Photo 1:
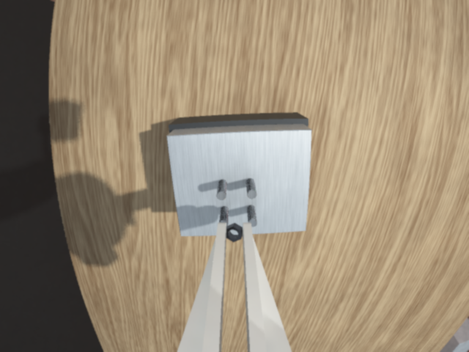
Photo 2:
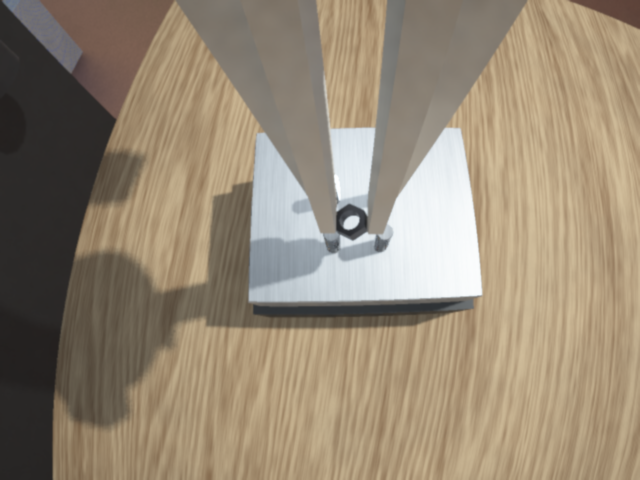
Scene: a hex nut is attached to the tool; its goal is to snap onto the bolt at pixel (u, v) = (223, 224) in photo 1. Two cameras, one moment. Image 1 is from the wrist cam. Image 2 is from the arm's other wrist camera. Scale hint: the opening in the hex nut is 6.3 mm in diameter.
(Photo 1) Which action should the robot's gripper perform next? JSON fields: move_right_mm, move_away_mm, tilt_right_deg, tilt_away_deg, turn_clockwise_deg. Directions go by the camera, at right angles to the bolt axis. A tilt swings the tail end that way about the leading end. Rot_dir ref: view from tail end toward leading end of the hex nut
{"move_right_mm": -7.4, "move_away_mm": 1.0, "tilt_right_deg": 13, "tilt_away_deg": 2, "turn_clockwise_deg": 0}
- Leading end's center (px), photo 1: [235, 230]
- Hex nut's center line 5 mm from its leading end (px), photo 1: [233, 234]
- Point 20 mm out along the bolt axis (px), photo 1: [222, 242]
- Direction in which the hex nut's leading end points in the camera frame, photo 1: [0.23, -0.30, 0.93]
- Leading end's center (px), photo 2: [353, 225]
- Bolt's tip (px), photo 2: [331, 233]
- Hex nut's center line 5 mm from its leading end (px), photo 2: [349, 219]
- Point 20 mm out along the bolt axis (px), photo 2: [327, 215]
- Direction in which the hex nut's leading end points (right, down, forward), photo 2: [0.31, 0.28, 0.91]
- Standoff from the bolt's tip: 8.1 mm
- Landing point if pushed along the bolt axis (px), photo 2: [352, 231]
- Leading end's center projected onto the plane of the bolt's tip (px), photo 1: [235, 223]
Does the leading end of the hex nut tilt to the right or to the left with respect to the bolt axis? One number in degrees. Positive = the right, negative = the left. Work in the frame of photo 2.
13
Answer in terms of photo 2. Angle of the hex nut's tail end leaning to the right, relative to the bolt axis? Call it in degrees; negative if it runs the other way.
-13
